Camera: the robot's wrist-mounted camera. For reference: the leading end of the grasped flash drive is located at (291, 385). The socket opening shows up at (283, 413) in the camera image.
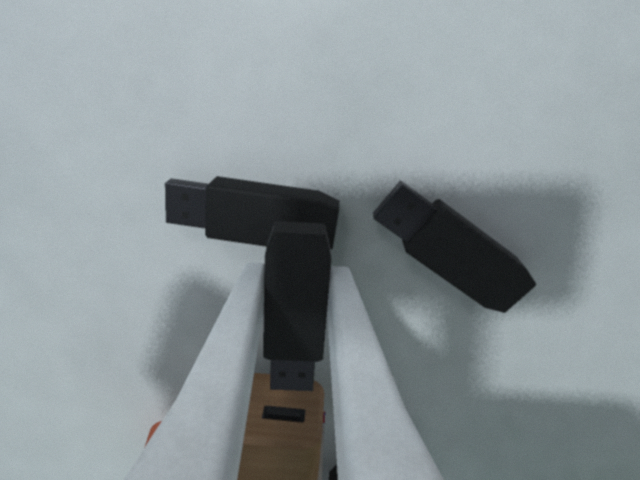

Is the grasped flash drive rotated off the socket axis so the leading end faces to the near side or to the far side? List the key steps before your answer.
Leading end at (291, 385)
30 mm back along its center line: (296, 291)
If it were straight, that would be at (295, 294)
The difference has a component of 2.4 px to the far side
At about 2.11 px/mm, that's 2.4 / 2.11 = 1.1 mm
Its rear end leans asin(1.1 / 30) = 2° that way, so its leading end points to the near side
So: near side

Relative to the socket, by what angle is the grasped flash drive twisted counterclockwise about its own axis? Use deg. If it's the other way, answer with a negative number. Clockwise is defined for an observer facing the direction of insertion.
5

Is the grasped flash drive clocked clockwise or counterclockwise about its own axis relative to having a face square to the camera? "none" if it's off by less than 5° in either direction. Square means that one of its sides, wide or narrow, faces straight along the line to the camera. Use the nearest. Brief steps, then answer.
Across its leading end, its midline runs from (270, 384) to (313, 386)
Square to the camera, that would run from (270, 384) to (313, 386)
So it's rolled about 0°
So: none

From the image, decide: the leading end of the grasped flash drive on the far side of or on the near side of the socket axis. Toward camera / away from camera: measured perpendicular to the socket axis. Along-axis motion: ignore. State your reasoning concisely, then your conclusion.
Leading end at (291, 385), socket at (283, 413)
Gap along the axis ≈ 12.6 mm
Pushed straight in, it lands at (290, 418)
Its miss has a component of 4.4 px to the near side
Scale that way ≈ 2.71 px/mm
Offset = 4.4 / 2.71 = 1.6 mm
So: near side

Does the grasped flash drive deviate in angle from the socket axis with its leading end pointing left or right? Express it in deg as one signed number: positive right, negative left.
0
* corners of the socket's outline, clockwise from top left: (264, 405), (305, 409), (304, 423), (261, 418)
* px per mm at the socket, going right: 3.4
